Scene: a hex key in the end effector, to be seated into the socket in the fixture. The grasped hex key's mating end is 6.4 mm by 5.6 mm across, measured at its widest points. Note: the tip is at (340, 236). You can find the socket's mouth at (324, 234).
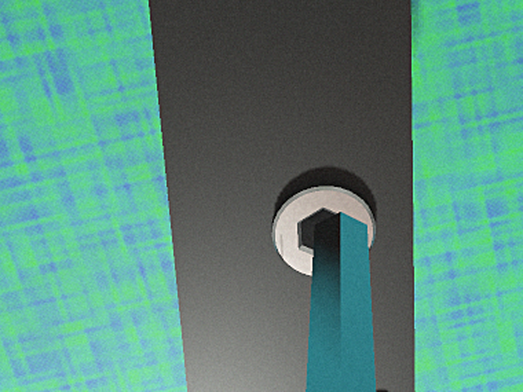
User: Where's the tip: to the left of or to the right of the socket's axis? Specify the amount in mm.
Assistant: 1.9 mm right

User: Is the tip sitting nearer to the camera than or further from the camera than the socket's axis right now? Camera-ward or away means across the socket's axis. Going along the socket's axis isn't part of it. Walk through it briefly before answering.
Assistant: Tip at (340, 236), socket at (324, 234)
Gap along the axis ≈ 21.2 mm
Pushed straight in, it lands at (328, 143)
Its miss has a component of 89.2 px nearer to the camera
Scale that way ≈ 6.75 px/mm
Offset = 89.2 / 6.75 = 13.2 mm
Answer: nearer

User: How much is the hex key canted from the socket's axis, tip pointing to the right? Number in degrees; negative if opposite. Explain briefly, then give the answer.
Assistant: Tip at (340, 236)
20 mm back along its center line: (340, 371)
If it were straight, that would be at (358, 370)
The difference has a component of 18.0 px to the left
At about 11.89 px/mm, that's 18.0 / 11.89 = 1.5 mm
Its tail end leans asin(1.5 / 20) = 4° that way, so its tip points to the right
Answer: +4

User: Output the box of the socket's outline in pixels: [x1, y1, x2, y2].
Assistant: [301, 212, 347, 255]
